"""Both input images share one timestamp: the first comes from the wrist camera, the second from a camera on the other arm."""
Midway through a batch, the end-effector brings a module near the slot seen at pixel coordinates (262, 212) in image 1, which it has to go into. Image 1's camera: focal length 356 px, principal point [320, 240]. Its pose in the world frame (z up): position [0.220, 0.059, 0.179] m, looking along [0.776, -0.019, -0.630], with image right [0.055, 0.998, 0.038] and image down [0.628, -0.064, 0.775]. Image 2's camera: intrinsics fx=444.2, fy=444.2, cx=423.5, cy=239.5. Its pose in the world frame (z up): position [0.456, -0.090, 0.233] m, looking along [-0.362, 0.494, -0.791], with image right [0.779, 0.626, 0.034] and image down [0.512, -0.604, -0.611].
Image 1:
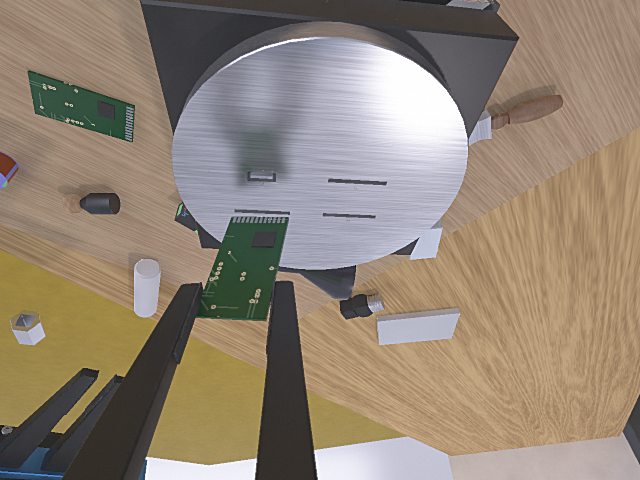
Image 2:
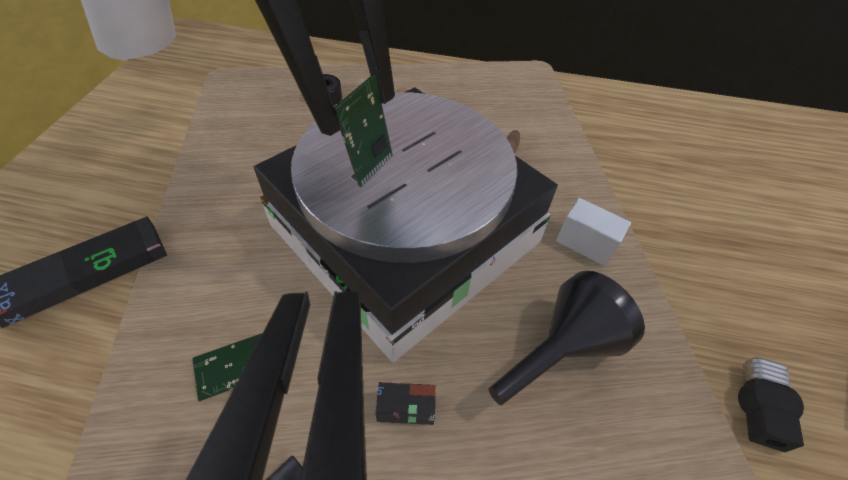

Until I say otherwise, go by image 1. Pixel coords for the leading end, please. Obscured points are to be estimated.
[260, 217]

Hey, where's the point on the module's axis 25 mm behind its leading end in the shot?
[247, 261]

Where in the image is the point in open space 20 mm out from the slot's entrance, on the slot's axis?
[259, 244]

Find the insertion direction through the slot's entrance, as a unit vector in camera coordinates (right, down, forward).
[-0.04, -0.78, 0.63]

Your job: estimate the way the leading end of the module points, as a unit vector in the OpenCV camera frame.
[0.10, -0.74, 0.66]

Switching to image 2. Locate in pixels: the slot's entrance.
[387, 195]

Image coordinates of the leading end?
[376, 171]

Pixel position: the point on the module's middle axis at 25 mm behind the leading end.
[366, 135]

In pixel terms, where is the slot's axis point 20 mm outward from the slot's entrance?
[386, 168]

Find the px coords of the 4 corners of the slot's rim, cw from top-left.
[366, 206], [404, 183], [407, 185], [368, 209]

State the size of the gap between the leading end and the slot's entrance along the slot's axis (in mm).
11.7

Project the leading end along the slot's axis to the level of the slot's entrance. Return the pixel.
[377, 186]

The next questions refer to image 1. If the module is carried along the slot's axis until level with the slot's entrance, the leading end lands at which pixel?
[262, 199]

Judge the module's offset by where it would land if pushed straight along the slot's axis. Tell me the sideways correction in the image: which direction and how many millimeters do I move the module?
Right, 0.8 mm

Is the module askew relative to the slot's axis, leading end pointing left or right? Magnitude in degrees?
8 deg right

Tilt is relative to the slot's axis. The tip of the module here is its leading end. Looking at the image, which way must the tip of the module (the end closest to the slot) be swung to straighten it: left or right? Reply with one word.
left

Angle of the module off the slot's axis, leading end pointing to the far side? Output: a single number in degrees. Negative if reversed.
1

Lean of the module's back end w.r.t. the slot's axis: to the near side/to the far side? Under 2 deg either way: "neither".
neither

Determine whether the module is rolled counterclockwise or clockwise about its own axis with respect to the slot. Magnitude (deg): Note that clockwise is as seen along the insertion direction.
11 deg counterclockwise

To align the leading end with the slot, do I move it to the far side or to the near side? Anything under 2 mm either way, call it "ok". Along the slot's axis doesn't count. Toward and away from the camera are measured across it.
far side

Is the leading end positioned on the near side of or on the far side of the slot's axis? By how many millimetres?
8.6 mm to the near side

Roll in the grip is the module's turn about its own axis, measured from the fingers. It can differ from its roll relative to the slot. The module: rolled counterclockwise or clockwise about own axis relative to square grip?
counterclockwise

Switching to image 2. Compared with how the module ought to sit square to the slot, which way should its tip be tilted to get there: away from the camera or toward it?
Toward it
